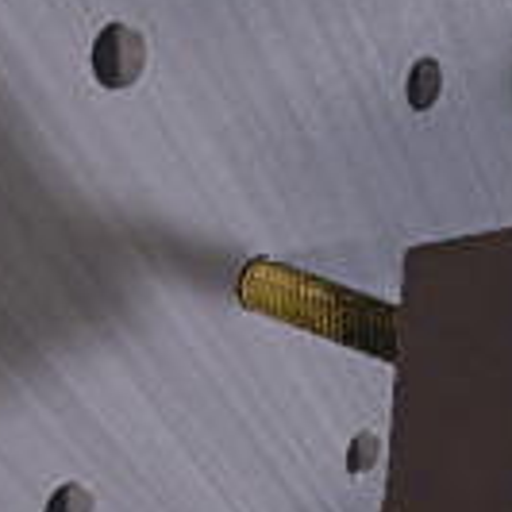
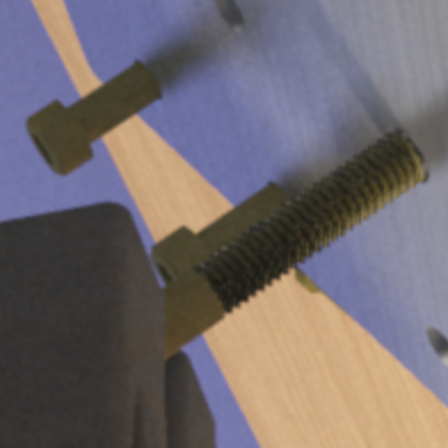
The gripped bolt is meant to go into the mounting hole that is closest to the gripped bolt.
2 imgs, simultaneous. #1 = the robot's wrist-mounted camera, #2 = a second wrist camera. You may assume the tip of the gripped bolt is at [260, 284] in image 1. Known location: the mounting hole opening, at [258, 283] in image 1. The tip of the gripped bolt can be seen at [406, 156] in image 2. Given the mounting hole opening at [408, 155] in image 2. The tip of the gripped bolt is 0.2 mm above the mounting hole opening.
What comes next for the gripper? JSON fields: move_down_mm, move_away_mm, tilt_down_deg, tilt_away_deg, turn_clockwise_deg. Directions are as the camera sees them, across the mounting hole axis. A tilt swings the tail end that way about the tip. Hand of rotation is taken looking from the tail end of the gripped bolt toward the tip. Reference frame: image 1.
{"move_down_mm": 0.0, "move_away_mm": 0.0, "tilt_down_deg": 0, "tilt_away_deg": 0, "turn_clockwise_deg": 0}
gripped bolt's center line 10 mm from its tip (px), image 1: [365, 323]
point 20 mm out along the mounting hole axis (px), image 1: [478, 363]
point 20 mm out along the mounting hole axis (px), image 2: [157, 327]
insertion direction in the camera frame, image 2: [0.81, -0.57, 0.13]
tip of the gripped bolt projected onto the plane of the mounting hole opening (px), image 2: [408, 154]
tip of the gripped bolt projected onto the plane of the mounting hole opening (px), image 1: [258, 283]
